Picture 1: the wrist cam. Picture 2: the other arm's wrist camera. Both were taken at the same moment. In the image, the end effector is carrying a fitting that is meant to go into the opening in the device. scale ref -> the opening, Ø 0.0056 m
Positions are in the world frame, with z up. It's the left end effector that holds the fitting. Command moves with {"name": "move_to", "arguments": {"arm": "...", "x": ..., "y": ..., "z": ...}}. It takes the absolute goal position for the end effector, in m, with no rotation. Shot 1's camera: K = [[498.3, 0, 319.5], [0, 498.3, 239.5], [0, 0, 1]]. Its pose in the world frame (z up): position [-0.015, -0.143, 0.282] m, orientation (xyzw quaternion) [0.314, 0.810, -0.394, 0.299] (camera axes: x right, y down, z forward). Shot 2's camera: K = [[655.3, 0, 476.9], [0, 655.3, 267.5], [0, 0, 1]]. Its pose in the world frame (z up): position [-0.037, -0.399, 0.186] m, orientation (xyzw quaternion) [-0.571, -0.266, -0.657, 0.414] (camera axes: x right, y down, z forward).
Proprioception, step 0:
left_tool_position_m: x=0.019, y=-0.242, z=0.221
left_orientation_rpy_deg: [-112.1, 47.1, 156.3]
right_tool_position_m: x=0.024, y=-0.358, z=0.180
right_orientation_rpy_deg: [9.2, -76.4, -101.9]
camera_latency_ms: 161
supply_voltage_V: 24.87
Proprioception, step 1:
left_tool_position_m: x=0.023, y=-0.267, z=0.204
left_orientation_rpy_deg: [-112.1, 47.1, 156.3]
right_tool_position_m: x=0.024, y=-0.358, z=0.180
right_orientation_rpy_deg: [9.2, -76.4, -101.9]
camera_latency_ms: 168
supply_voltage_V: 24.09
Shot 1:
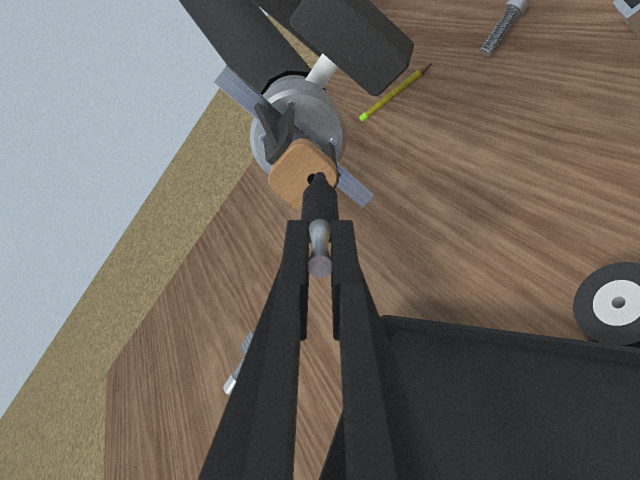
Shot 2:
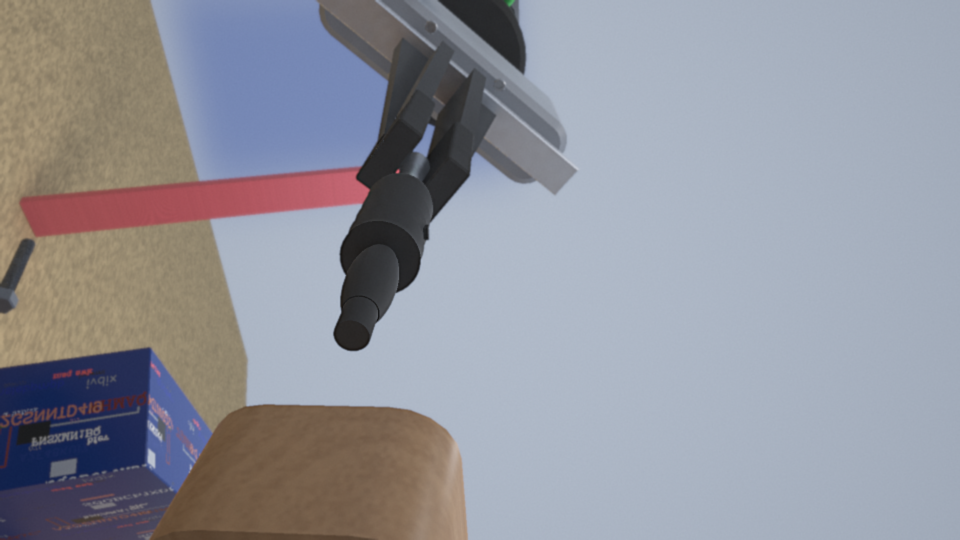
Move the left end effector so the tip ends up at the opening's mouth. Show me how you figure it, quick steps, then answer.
Now at x=0.023, y=-0.267, z=0.204
Move by x=0.005, y=-0.016, z=-0.006
x: 0.023 + 0.005 = 0.028
y: -0.267 - 0.016 = -0.283
z: 0.204 - 0.006 = 0.198
=> {"name": "move_to", "arguments": {"arm": "left", "x": 0.028, "y": -0.283, "z": 0.198}}
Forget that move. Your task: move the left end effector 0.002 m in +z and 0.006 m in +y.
{"name": "move_to", "arguments": {"arm": "left", "x": 0.023, "y": -0.261, "z": 0.206}}
